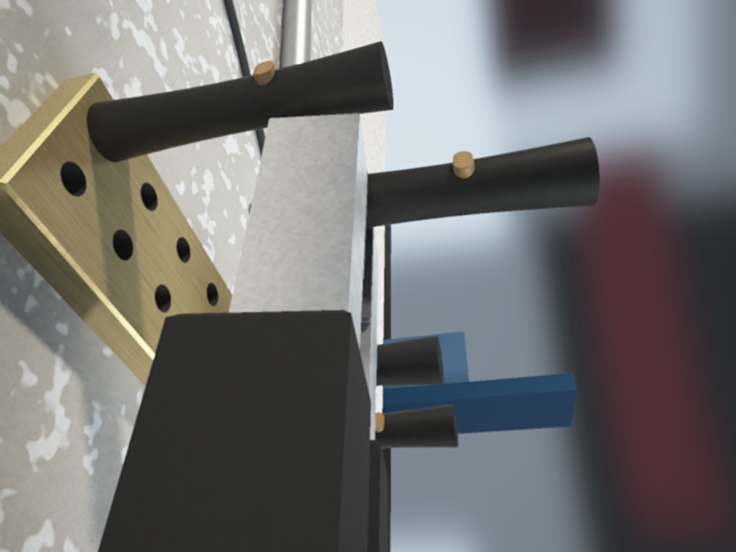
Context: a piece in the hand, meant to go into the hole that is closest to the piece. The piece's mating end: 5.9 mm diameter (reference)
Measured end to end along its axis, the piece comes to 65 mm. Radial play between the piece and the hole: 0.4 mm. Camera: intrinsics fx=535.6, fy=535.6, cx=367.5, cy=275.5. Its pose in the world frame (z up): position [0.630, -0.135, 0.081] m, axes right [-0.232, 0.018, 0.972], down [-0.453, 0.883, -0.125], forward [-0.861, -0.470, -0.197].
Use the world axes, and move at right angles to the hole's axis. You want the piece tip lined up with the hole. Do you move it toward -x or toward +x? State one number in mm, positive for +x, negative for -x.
0.3

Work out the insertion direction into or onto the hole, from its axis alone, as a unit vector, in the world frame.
[0.00, 0.00, -1.00]

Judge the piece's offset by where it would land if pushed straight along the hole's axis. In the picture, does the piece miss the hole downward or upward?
It misses upward in the picture.

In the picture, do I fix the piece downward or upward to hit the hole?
Fix it downward in the picture.

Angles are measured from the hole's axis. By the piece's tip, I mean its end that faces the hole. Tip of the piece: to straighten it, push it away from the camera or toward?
Away

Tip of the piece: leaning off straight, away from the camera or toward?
Toward

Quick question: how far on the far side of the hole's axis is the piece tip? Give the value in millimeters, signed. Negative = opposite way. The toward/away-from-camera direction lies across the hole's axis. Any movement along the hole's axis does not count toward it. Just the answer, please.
1.7

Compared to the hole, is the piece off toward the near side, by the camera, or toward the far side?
Toward the far side, 1.7 mm.

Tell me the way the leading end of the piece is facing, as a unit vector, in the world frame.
[0.04, 0.00, -1.00]

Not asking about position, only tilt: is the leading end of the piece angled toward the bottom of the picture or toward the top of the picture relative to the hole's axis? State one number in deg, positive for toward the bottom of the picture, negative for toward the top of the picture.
-1

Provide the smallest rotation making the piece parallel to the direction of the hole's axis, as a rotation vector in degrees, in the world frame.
[0, 2, 0]

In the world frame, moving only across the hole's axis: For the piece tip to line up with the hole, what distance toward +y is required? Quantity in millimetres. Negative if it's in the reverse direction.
2.4
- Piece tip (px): x=253, y=215
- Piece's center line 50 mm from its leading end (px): x=506, y=182
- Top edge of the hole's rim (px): x=119, y=229
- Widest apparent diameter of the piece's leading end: 29 px
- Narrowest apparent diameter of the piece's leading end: 10 px
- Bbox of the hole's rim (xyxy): [112, 229, 133, 260]
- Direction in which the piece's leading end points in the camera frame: [-0.98, 0.11, 0.16]
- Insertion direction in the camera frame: [-0.97, 0.12, 0.20]

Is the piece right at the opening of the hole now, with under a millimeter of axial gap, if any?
No
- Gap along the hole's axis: 29.3 mm
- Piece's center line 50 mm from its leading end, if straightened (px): x=506, y=176
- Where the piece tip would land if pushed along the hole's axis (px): x=126, y=236
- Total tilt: 2°
